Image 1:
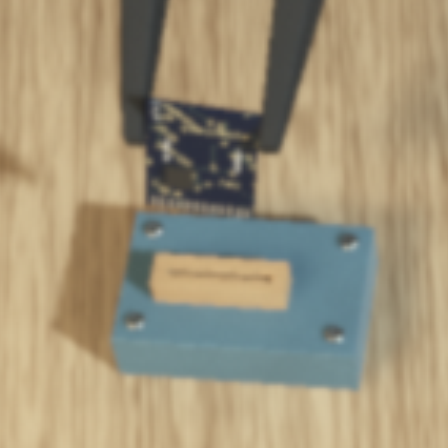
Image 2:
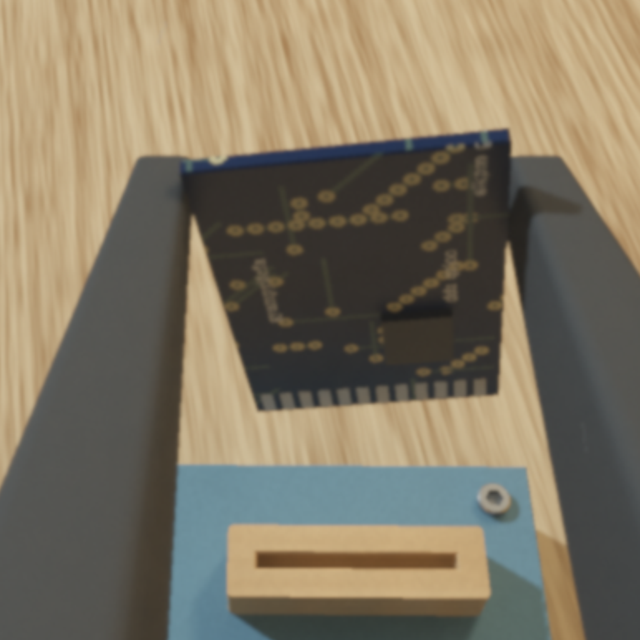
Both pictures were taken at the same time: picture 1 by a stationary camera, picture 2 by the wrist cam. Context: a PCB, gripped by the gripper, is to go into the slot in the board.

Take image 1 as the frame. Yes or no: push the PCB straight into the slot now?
No. Swing the PCB's tail end 8° left and 2° away from the camera, pivoting on its tip. Move the PCB 1.4 mm right and 4.6 mm away from the camera. Then push it straight in.
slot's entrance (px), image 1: [219, 274]
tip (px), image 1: [199, 209]
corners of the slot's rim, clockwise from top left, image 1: [168, 267], [272, 274], [271, 281], [166, 274]
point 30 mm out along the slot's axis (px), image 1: [204, 204]
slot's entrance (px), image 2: [357, 560]
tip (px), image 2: [376, 398]
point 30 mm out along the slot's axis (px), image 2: [376, 458]
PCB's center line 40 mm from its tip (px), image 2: [342, 153]
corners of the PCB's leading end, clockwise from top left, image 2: [257, 400], [497, 382], [499, 396], [257, 413]
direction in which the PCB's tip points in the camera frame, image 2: [0.15, 0.58, 0.80]
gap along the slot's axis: 34.6 mm
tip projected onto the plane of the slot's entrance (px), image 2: [354, 525]
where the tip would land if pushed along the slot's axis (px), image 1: [216, 290]
